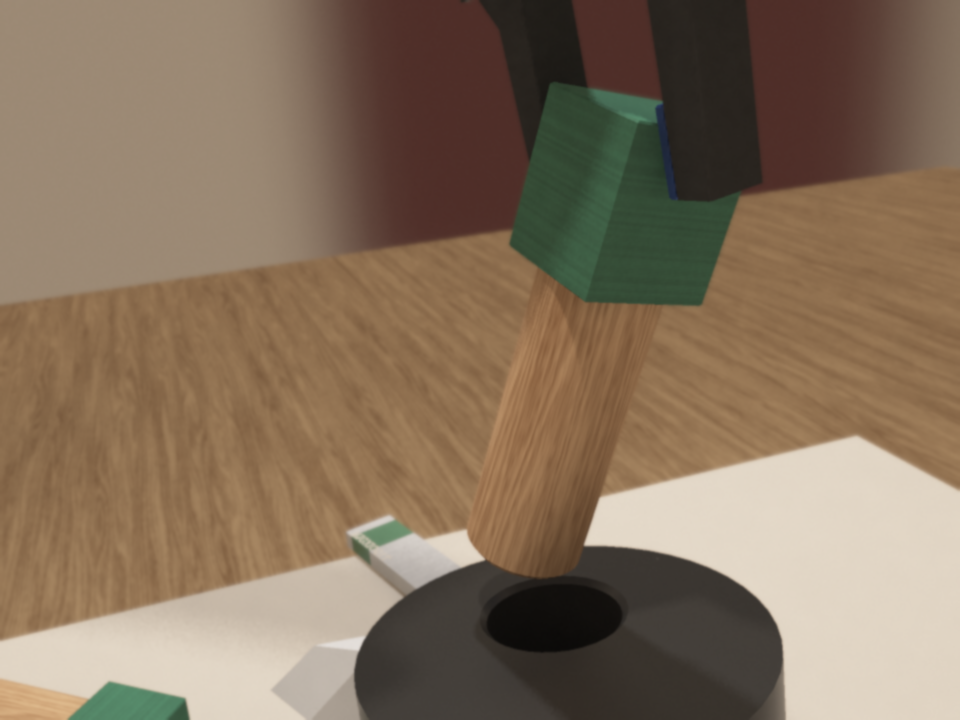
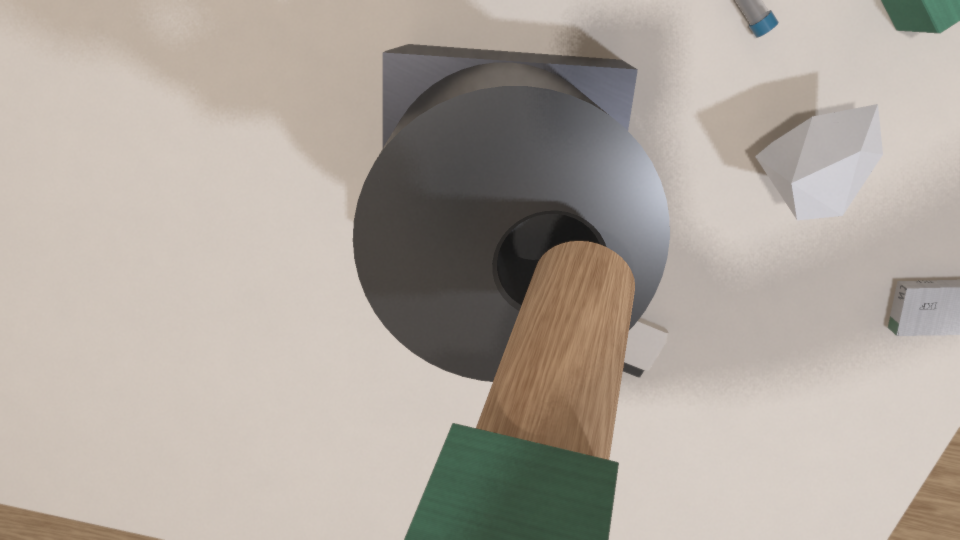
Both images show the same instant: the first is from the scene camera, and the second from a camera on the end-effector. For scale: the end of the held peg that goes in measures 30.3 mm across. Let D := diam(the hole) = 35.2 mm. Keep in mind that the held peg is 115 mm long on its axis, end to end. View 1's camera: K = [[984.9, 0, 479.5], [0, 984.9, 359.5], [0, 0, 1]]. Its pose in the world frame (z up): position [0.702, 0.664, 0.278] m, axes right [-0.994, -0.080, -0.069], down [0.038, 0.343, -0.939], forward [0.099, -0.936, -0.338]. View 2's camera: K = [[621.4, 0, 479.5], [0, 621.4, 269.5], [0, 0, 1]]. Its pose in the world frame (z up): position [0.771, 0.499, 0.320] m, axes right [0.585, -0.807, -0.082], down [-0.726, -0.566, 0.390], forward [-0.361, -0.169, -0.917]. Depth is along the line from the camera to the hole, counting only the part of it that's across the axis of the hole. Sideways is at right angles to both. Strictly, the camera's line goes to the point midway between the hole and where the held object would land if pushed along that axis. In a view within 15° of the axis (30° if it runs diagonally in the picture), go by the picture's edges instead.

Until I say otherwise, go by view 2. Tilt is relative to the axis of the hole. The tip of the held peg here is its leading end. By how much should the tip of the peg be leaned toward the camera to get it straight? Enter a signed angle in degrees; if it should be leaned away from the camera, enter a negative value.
-6°

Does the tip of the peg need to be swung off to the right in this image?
No.

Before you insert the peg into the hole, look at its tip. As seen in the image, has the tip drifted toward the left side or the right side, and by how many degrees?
The right side, 21 degrees
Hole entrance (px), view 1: [553, 611]
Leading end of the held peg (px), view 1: [521, 547]
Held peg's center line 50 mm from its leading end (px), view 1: [572, 376]
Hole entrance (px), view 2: [550, 266]
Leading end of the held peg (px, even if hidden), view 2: [584, 279]
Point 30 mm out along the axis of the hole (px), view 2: [562, 307]
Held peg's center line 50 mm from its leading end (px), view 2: [553, 399]
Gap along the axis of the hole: 16.0 mm
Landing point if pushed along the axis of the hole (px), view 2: [576, 259]
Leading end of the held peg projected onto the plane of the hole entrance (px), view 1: [527, 602]

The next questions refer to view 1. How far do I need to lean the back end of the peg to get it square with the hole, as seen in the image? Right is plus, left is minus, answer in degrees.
-20°

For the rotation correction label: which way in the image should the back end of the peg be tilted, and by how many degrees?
Left, 20°

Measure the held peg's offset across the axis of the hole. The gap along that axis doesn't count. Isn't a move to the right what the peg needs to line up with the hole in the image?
Yes

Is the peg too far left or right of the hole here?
left
